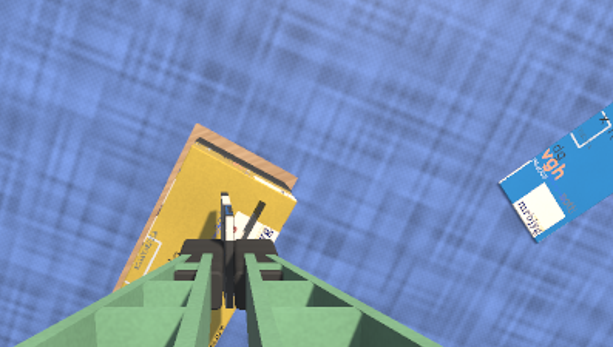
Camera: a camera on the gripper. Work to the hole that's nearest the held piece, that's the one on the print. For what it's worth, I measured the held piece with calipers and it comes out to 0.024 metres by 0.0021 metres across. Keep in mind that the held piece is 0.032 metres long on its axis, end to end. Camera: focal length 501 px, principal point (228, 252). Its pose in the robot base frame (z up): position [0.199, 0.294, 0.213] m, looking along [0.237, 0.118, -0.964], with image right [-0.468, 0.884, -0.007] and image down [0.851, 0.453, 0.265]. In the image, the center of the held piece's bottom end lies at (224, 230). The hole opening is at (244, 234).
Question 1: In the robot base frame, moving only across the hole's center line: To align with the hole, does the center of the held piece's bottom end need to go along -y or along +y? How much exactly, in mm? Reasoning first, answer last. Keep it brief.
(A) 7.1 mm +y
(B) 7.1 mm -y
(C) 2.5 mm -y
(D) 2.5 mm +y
Move right ≈ 6.5 mm, along [-0.47, 0.88, 0.00]
Move toward the bottom of the picture ≈ 2.9 mm, along [0.88, 0.47, 0.00]
y: 6.5 × 0.88 + 2.9 × 0.47 = 7.1 mm
=> A
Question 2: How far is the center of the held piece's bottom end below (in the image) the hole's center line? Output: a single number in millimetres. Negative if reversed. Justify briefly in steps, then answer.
Leading end at (224, 230), hole at (244, 234)
Gap along the axis ≈ 6.7 mm
Pushed straight in, it lands at (224, 226)
Its miss has a component of 8.8 px toward the top of the picture
Scale that way ≈ 3.04 px/mm
Offset = 8.8 / 3.04 = 2.9 mm
=> -2.9
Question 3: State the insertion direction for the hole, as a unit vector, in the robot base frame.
[0.00, 0.00, -1.00]
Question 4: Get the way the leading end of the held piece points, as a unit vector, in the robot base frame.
[0.00, -0.06, -1.00]
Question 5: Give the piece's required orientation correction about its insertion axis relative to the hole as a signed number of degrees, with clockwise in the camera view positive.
28°
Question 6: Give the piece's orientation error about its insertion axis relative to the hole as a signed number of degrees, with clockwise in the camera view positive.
-28°
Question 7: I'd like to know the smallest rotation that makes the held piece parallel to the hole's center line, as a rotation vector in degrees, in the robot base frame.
[4, 0, 0]
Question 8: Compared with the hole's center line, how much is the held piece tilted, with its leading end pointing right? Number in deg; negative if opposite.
-3
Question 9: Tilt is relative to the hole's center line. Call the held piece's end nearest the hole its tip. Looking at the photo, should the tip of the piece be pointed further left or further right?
It should be pointed further right.
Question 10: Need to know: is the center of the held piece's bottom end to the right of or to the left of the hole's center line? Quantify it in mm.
6.5 mm left
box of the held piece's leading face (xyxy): [220, 192, 227, 267]
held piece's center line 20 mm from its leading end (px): (227, 249)
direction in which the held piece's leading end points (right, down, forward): [-0.05, -0.30, 0.95]
